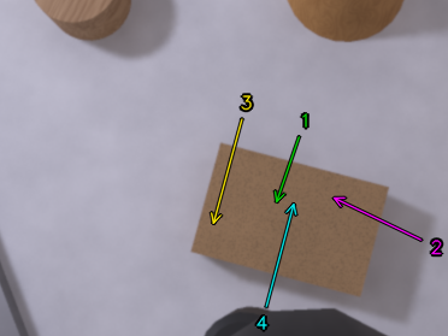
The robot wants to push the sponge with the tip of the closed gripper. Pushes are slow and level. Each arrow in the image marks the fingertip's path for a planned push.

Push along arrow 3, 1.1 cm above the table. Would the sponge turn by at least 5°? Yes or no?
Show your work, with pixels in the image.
The push goes from (241, 118) to (213, 223).
In the image, it goes mostly down.
The center of mass is at (290, 221).
The push's line passes left of the center of mass.
Pushing down, left of the center of mass, turns it counterclockwise.
Answer: Yes
